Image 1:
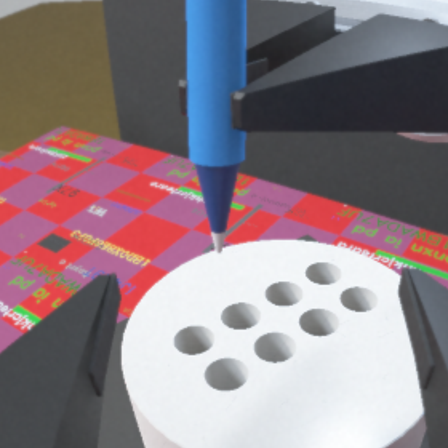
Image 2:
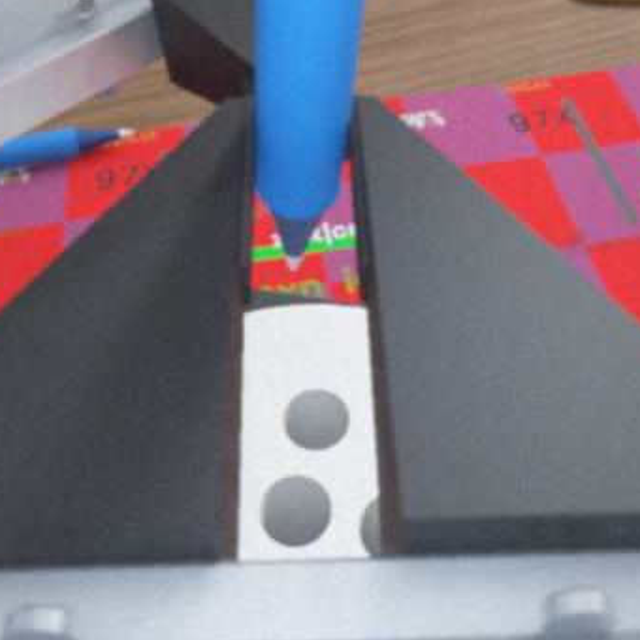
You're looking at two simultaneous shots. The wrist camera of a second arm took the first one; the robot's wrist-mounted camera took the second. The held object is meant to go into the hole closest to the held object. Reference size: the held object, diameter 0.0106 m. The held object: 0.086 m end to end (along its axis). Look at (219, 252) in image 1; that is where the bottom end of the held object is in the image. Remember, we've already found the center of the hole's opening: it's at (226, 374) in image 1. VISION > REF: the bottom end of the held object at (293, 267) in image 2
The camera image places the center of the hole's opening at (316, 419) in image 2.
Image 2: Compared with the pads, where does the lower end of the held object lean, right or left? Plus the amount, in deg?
left, 3°
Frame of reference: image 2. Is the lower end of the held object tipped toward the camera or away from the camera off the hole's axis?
away
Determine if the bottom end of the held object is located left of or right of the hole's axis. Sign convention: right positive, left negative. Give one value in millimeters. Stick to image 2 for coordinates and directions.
-1.7
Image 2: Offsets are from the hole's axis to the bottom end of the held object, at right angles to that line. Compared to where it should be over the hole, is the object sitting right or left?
left
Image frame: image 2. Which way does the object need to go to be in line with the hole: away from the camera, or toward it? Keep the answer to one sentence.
It needs to go toward the camera.
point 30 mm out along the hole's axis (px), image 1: (217, 281)
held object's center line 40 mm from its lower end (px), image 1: (216, 54)
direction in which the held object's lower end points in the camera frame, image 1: [-0.02, 0.88, 0.48]
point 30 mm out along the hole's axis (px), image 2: (308, 309)
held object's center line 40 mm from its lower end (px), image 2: (305, 73)
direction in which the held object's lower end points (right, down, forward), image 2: [-0.06, 0.65, 0.76]
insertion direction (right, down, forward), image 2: [0.03, 0.76, 0.65]
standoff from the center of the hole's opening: 39.0 mm
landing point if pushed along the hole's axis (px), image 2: (305, 416)
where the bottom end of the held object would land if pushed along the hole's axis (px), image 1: (230, 378)
